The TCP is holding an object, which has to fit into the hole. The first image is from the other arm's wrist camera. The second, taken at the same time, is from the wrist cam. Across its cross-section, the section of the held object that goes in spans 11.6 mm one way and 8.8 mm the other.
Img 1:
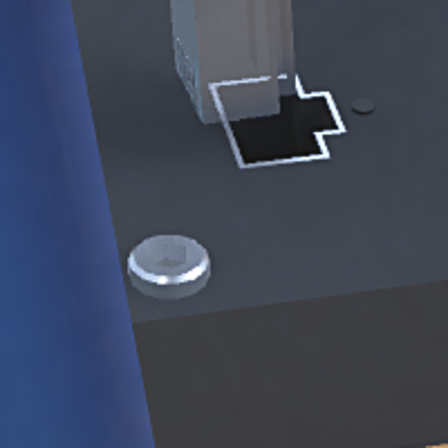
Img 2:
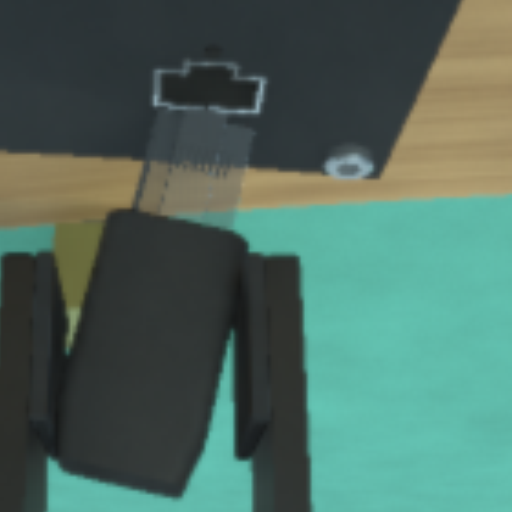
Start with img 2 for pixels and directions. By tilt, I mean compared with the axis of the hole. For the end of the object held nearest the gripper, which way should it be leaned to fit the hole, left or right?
right

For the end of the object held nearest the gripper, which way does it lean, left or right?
left

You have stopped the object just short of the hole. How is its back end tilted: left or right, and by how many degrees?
Left, 9°

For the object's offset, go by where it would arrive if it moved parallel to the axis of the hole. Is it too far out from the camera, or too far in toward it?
Too far out from the camera, 3.6 mm.

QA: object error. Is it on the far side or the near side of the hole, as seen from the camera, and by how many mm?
Far side, 3.6 mm
